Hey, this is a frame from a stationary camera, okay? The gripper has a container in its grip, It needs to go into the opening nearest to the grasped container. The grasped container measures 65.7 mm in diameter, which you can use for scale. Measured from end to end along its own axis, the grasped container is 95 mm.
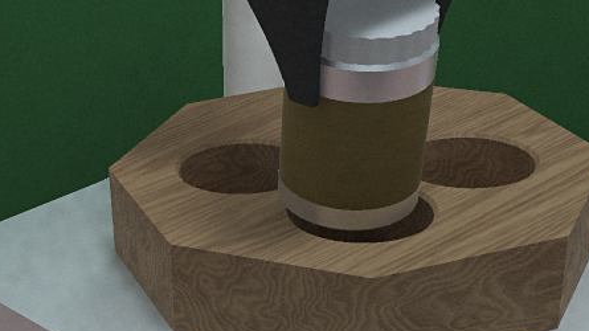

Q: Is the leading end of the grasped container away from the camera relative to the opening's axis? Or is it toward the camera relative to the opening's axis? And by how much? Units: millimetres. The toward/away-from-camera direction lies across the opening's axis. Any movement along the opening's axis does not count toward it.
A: Away, 2 mm
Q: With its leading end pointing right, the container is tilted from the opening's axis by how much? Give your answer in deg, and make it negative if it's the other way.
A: -4
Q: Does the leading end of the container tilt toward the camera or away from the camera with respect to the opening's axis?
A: Away
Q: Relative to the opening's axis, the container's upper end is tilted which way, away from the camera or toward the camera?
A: Toward
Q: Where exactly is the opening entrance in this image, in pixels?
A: [362, 209]
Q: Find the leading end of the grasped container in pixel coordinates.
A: [347, 194]
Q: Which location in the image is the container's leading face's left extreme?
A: [282, 190]
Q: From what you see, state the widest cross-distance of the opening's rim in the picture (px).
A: 143 px
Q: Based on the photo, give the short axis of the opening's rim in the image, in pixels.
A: 60 px
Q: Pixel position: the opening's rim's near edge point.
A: [361, 241]
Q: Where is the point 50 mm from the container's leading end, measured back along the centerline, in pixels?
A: [356, 99]
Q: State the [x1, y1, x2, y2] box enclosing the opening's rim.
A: [291, 180, 434, 241]
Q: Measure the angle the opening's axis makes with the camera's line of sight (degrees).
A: 65°
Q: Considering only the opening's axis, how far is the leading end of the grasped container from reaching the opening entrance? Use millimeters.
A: 7 mm
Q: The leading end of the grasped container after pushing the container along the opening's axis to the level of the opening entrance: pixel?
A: [347, 208]
